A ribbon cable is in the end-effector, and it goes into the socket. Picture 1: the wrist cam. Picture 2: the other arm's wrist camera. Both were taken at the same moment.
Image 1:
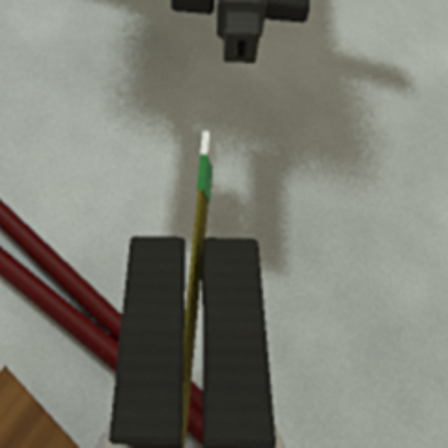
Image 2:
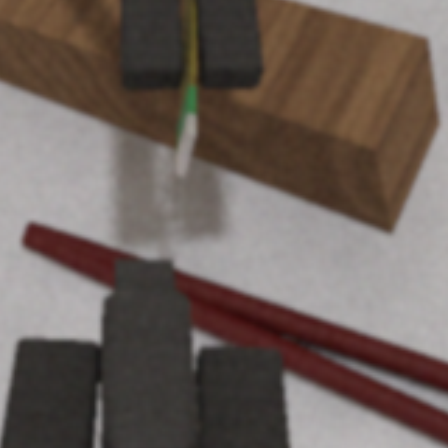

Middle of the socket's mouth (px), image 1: (241, 49)
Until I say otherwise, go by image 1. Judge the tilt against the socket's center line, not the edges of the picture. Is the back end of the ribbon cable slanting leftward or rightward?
It slants leftward.
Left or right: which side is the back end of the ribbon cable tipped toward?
Left
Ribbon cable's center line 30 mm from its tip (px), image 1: (189, 329)
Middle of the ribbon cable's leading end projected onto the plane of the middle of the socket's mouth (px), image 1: (210, 39)
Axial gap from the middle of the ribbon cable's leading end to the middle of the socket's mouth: 20 mm
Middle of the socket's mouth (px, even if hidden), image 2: (142, 297)
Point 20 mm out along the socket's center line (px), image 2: (138, 177)
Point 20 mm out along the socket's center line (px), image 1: (242, 147)
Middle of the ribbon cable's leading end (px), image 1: (209, 139)
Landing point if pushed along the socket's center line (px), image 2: (196, 272)
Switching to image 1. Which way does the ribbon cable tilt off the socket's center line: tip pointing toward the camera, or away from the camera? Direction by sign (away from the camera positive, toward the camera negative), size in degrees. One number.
1
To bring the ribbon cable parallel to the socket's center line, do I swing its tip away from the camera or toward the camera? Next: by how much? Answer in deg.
Toward, 1°
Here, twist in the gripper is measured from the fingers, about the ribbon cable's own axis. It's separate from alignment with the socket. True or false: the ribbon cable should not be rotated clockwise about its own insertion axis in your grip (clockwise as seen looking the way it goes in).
False
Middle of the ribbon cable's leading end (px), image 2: (185, 154)
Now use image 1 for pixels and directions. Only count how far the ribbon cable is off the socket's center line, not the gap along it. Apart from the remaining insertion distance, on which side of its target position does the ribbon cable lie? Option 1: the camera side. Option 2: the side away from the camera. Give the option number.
1
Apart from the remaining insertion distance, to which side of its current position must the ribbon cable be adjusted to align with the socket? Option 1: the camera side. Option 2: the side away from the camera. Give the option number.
2
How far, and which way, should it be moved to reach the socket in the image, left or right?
6 mm right
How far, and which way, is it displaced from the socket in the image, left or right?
6 mm left
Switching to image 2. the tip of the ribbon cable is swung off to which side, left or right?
left
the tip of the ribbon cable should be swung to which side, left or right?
right
